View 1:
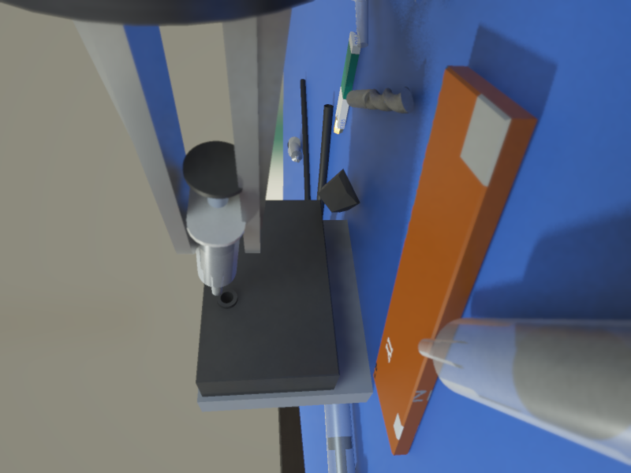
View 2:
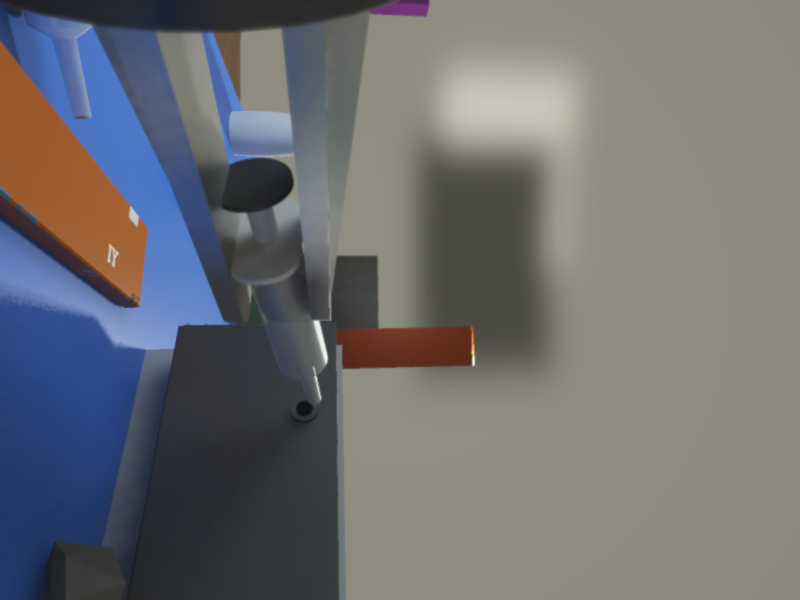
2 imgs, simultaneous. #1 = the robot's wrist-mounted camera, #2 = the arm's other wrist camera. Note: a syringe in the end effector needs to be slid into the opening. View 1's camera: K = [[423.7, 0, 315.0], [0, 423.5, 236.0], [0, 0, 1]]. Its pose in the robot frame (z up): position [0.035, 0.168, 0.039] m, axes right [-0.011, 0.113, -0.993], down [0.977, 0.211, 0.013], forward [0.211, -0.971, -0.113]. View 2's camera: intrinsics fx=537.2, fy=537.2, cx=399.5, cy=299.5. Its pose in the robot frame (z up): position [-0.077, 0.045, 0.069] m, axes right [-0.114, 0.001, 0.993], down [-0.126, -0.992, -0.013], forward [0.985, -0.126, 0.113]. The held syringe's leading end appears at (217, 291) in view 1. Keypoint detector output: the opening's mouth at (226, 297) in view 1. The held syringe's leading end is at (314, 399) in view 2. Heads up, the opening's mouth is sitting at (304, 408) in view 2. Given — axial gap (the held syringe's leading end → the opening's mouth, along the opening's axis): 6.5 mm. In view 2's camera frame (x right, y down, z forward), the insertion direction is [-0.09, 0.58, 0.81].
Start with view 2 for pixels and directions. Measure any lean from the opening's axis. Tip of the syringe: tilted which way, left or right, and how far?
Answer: 5.3° to the right

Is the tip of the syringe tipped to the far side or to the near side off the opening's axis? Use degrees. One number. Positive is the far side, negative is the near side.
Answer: -7.7
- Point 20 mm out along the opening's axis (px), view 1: (222, 274)
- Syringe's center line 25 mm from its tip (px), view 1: (217, 267)
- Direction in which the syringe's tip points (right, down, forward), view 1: [-0.20, 0.48, 0.86]
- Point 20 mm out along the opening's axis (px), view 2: (300, 381)
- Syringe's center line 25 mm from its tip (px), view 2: (301, 354)
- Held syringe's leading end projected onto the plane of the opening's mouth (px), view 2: (315, 407)
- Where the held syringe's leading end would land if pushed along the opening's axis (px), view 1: (218, 298)

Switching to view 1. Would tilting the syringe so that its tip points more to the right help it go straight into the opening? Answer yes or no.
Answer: yes

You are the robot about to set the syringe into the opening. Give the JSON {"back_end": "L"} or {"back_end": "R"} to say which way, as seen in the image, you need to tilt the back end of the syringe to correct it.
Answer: {"back_end": "L"}
